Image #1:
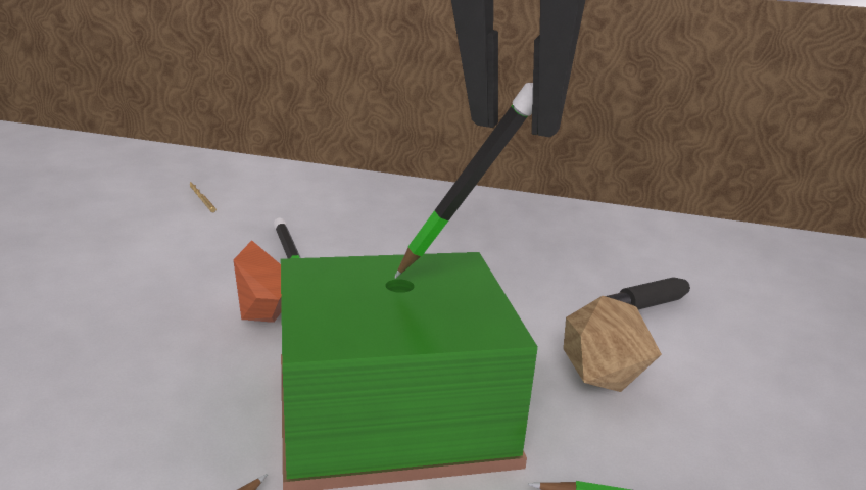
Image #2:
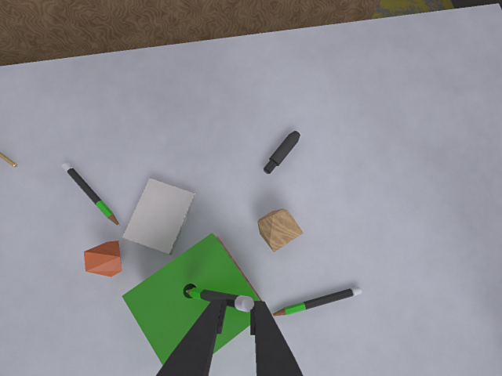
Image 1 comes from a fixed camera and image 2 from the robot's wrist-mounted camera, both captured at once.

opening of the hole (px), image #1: [399, 285]
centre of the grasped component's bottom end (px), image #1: [395, 277]
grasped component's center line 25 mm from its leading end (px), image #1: [428, 233]
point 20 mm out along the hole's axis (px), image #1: [401, 238]
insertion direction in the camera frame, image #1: [-0.06, 0.91, 0.41]
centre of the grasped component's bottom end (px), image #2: [186, 291]
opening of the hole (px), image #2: [190, 291]
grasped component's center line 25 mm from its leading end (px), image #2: [198, 293]
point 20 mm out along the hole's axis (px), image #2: [185, 293]
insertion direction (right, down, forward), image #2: [-0.03, 0.23, 0.97]
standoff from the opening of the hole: 2.8 mm
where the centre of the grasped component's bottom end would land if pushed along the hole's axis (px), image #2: [187, 290]
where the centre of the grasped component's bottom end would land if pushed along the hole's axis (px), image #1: [395, 284]
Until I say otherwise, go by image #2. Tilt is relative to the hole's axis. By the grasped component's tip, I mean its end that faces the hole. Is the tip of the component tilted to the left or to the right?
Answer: The tip is tilted to the left.
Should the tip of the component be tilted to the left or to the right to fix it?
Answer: The tip should be tilted to the right.
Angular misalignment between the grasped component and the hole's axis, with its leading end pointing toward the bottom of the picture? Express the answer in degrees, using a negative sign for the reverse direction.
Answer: +0.6
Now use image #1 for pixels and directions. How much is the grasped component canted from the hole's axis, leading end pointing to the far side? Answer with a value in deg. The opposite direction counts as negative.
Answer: +13.7
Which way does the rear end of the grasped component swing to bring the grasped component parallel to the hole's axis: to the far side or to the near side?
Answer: far side
